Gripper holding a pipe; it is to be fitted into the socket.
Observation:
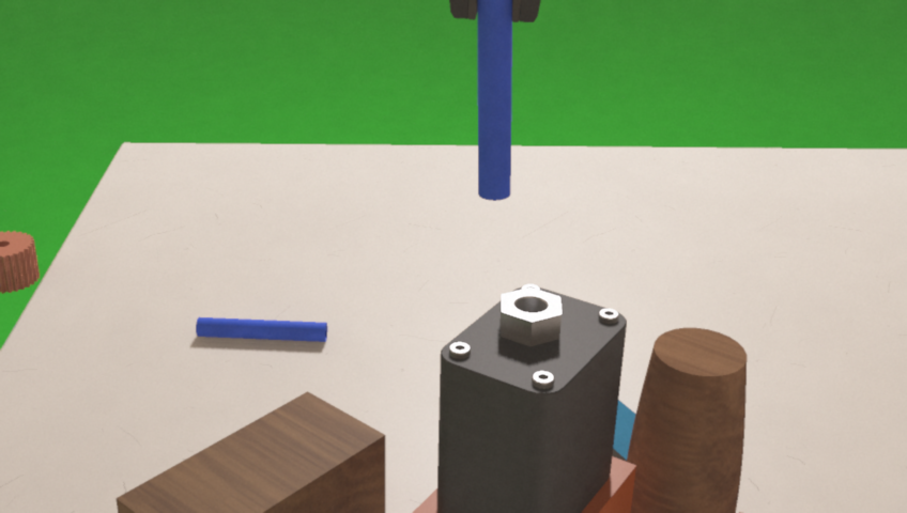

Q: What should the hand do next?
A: Tilt the pipe's upper end 2 deg right, pivoting on its bottom. Shift the pipe 11.1 mm right. Then slide it straight in.
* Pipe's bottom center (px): (494, 193)
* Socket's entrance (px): (531, 304)
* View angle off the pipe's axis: 65 deg
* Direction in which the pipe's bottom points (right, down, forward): [0.01, 0.89, 0.46]
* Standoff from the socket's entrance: 31.7 mm
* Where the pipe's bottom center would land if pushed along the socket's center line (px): (489, 302)
